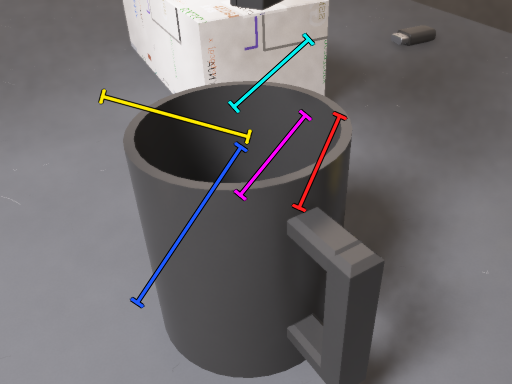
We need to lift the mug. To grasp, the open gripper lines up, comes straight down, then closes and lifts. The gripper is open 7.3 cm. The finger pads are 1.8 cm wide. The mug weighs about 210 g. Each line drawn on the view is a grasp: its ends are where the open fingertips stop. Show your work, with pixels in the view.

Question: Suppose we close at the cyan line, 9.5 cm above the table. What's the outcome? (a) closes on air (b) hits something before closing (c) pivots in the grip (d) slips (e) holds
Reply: Open fingertips: [233, 106] and [308, 39]
Way in: clear.
Between the pads: nothing. They close 0.7 cm short of it.
Answer: a
